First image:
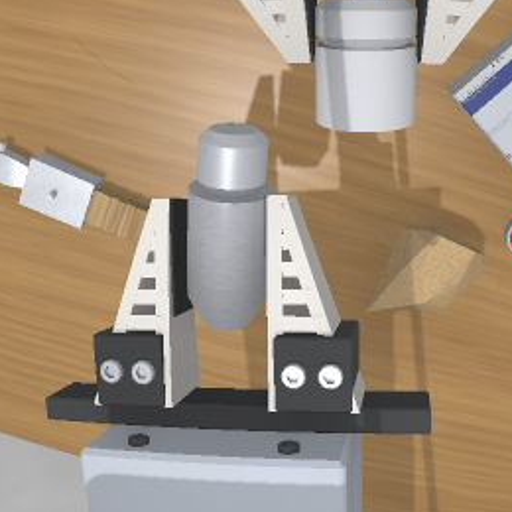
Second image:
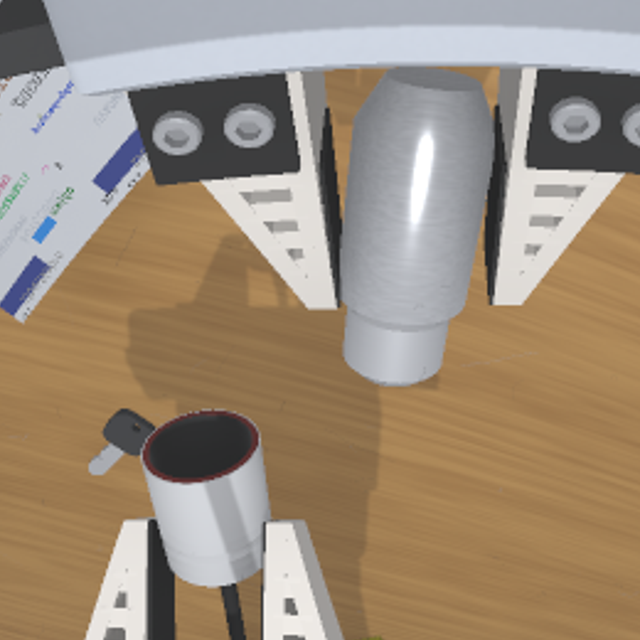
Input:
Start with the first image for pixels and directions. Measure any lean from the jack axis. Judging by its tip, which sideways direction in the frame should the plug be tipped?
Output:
Left

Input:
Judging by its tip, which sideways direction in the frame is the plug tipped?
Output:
Right

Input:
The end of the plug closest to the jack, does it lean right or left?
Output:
It leans right.

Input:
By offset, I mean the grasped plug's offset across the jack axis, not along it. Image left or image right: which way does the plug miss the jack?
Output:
Image left

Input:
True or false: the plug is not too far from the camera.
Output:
False
